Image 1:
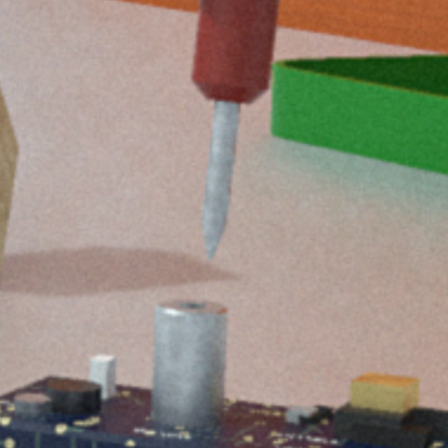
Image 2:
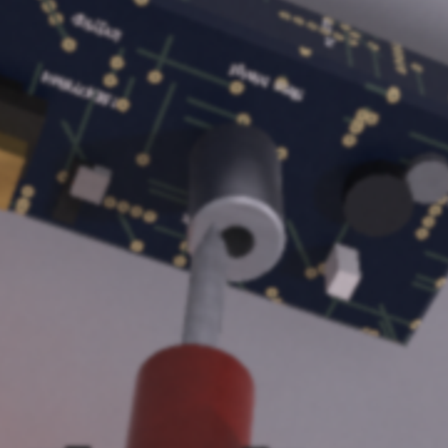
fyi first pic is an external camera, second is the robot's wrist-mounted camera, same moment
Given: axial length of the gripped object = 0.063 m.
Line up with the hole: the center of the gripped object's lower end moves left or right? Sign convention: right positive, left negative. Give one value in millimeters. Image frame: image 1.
-2.0
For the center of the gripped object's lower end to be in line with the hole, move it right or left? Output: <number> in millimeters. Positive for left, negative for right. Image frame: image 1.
2.0
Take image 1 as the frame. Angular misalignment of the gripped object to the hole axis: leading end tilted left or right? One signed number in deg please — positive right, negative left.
-4
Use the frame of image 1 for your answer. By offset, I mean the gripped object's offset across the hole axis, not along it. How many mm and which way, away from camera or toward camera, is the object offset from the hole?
6.1 mm toward the camera.
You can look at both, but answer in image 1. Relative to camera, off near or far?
Near
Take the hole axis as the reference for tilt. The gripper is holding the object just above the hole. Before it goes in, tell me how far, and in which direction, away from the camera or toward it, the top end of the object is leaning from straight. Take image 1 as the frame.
6 degrees, away from the camera
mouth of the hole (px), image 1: (191, 305)
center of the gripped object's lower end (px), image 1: (209, 260)
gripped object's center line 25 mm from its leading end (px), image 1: (233, 53)
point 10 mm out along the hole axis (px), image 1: (194, 226)
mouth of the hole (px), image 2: (236, 241)
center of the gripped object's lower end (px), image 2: (214, 224)
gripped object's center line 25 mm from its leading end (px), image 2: (191, 423)
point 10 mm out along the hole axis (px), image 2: (237, 302)
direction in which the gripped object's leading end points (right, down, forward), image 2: [0.07, -0.76, 0.64]
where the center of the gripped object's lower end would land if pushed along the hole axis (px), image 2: (214, 184)
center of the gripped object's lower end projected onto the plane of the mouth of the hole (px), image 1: (207, 315)
